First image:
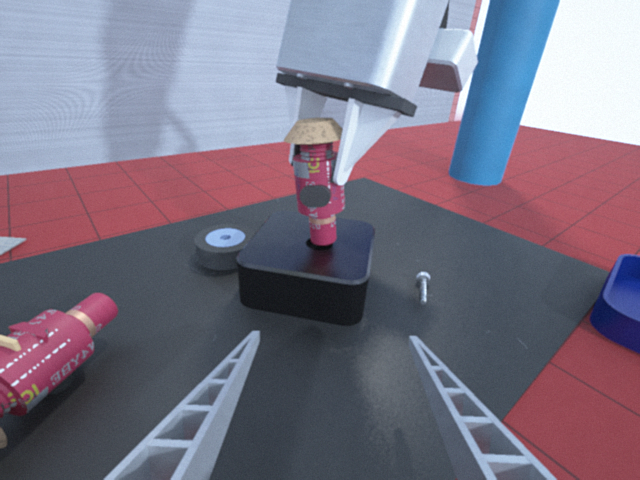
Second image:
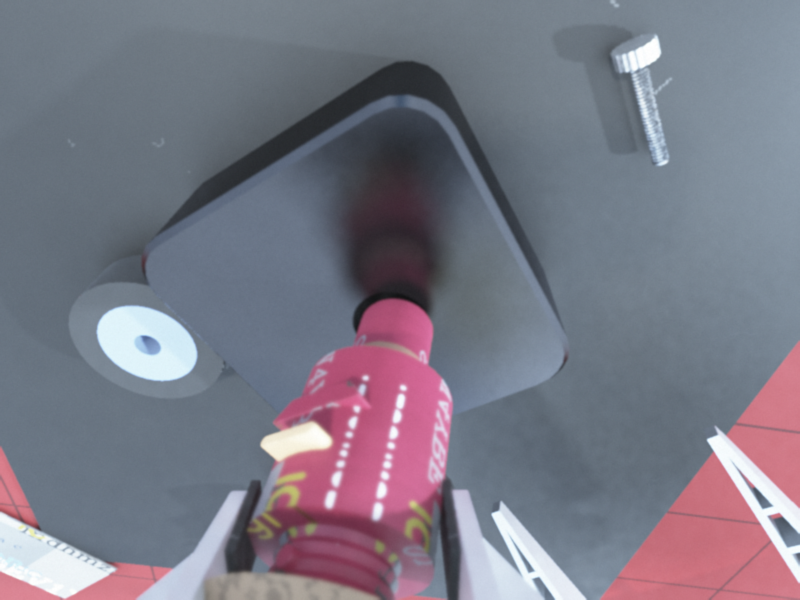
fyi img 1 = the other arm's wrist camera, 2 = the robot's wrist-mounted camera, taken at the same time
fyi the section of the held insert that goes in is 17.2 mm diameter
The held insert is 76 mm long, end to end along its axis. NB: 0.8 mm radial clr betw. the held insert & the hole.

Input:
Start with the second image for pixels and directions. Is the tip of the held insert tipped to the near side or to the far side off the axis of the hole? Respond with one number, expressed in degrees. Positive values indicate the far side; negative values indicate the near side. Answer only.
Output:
-4
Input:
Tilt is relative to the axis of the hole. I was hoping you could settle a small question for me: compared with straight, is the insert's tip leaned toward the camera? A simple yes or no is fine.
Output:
Yes
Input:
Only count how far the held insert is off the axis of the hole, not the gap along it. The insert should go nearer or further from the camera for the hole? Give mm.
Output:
Further, 2.0 mm.
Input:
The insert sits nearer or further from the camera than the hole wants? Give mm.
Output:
Nearer, 2.0 mm.
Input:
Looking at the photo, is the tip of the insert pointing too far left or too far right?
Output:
It's pointing too far right.
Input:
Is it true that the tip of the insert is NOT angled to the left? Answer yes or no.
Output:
yes
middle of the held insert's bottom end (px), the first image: (323, 239)
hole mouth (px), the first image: (319, 243)
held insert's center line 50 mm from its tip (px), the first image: (318, 165)
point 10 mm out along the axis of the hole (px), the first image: (320, 230)
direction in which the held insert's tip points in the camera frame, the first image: [0.08, 0.89, 0.45]
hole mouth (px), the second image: (390, 323)
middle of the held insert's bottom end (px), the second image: (397, 325)
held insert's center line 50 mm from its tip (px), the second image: (347, 523)
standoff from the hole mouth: 3.2 mm
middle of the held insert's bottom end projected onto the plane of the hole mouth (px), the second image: (398, 317)
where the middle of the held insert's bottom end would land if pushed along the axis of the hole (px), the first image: (323, 243)
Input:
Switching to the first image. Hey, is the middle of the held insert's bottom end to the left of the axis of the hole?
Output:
no
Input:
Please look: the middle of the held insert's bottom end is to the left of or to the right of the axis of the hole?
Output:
right
